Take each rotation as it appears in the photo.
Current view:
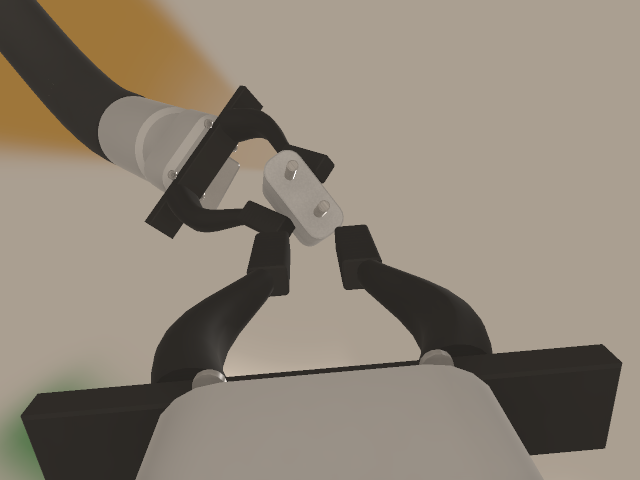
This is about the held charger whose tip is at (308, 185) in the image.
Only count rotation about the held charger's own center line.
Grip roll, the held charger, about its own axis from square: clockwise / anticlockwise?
Clockwise

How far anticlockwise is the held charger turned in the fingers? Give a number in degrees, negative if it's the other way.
-20
